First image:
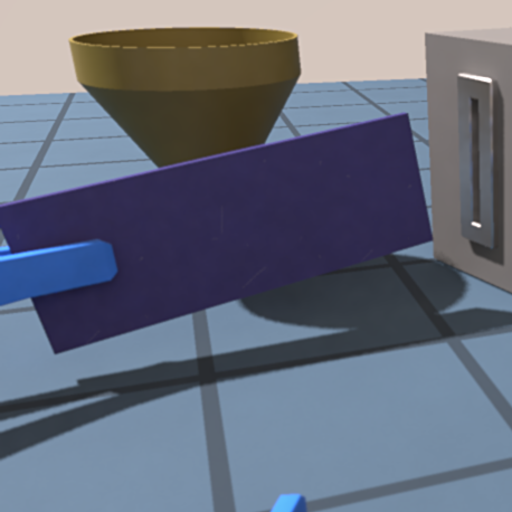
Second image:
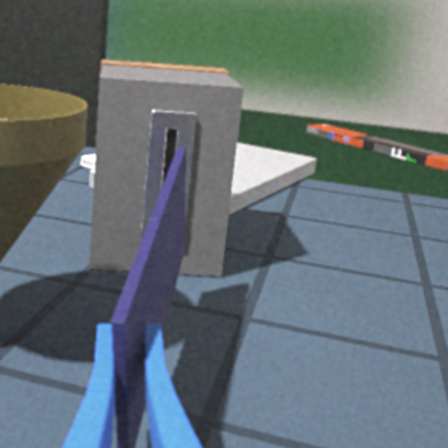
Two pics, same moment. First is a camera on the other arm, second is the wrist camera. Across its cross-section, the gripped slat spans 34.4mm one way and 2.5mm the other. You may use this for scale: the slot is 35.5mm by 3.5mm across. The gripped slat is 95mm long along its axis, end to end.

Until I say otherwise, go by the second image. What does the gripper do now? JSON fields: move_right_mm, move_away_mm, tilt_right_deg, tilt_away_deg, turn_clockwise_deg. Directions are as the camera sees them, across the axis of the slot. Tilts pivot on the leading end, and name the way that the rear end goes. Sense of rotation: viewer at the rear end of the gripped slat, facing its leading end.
{"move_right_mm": -2.8, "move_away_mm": -1.3, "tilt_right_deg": 13, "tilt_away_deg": -4, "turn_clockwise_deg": 5}
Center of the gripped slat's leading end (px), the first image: [419, 178]
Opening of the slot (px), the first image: [474, 163]
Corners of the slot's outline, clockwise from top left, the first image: [469, 98], [477, 99], [479, 225], [472, 222]
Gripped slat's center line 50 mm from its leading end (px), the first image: [230, 228]
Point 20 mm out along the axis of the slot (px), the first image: [415, 174]
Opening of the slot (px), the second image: [167, 179]
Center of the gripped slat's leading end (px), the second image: [181, 198]
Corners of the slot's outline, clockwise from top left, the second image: [167, 128], [177, 129], [168, 228], [158, 228]
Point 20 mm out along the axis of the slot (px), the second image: [172, 196]
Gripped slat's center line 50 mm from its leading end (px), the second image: [157, 278]
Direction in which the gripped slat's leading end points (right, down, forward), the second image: [0.19, -0.40, 0.90]
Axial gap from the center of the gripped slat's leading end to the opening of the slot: 21 mm
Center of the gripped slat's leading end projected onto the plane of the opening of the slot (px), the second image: [176, 181]
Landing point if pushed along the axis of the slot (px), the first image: [481, 166]
